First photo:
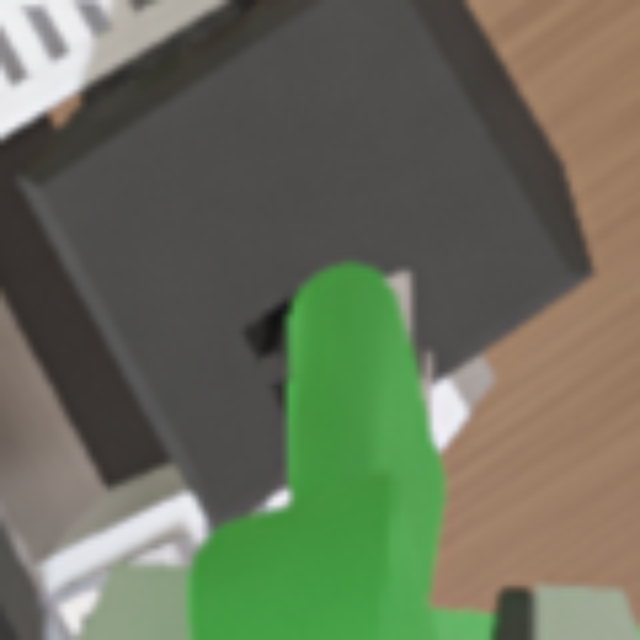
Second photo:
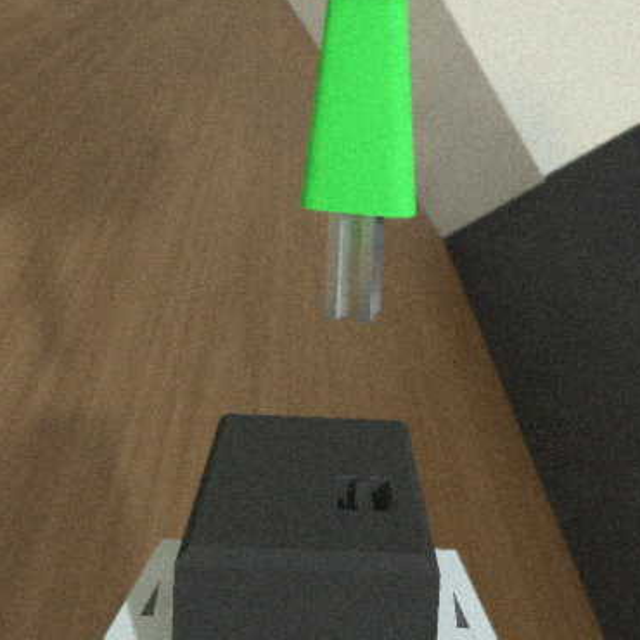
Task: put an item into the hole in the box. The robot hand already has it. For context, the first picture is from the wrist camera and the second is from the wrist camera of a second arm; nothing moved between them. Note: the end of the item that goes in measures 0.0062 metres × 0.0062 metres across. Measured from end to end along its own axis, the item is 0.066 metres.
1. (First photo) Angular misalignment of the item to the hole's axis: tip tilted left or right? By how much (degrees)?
0°

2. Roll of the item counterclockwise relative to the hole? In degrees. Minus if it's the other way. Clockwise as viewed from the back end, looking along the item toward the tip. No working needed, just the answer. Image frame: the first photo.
-16

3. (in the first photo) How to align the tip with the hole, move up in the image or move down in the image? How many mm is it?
down, 6.1 mm

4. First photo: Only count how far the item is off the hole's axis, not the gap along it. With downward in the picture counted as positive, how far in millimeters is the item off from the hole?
-6.1 mm
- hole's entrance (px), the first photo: [305, 346]
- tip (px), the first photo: [374, 334]
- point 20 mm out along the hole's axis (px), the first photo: [288, 436]
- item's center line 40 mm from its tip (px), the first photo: [353, 574]
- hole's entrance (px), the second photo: [364, 492]
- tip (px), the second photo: [352, 314]
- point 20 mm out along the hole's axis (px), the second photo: [372, 339]
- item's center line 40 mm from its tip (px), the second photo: [365, 19]
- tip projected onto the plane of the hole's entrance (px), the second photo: [345, 458]
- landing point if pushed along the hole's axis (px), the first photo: [380, 256]
